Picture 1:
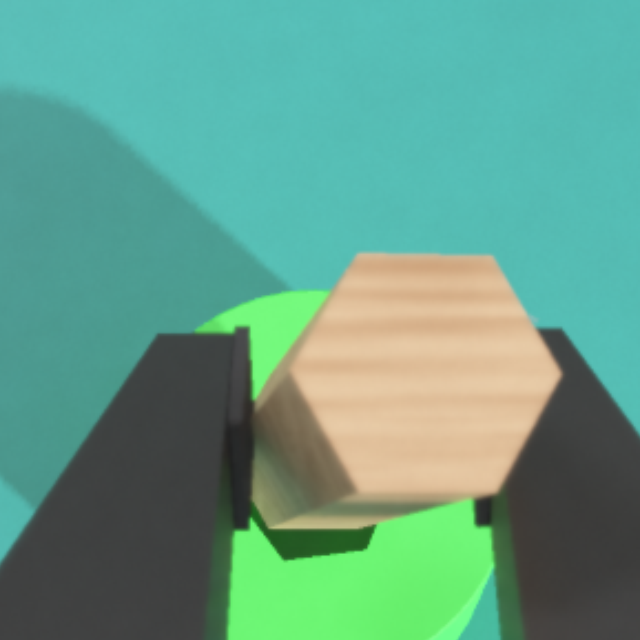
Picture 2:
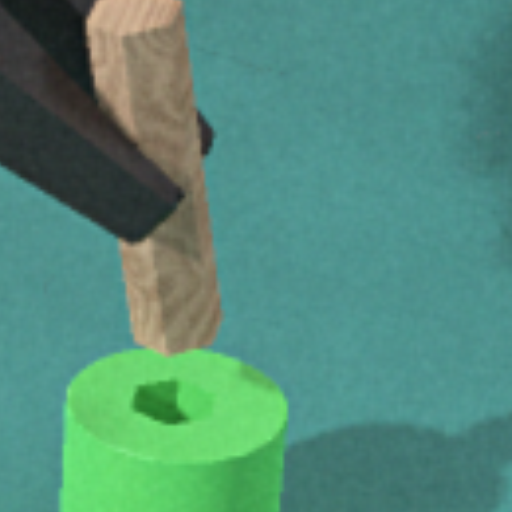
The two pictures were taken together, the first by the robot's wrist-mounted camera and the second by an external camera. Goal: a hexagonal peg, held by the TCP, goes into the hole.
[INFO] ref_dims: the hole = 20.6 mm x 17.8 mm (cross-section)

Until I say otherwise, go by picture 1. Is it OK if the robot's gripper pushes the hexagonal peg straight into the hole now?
Not yet. Tilt the hexagonal peg's top 7.4° left and 8.5° up in the image, pivoting on its leading end. Twist it 6.9° counterclockwise, as seen from its top. Then guide it straight in.
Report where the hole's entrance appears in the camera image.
(316, 484)
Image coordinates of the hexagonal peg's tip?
(312, 451)
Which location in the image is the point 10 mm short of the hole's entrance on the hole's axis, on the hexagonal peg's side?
(314, 466)
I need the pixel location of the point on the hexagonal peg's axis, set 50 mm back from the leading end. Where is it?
(374, 408)
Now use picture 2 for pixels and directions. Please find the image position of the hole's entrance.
(173, 401)
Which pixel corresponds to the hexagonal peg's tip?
(178, 330)
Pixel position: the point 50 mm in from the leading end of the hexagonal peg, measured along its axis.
(150, 130)
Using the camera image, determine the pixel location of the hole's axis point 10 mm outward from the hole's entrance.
(176, 362)
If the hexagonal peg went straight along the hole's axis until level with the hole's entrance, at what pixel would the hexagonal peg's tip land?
(173, 401)
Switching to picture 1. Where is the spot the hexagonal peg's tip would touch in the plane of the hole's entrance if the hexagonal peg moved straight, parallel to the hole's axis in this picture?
(315, 484)
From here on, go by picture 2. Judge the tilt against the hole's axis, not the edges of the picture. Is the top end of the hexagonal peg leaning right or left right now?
Left
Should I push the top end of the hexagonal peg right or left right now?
Right
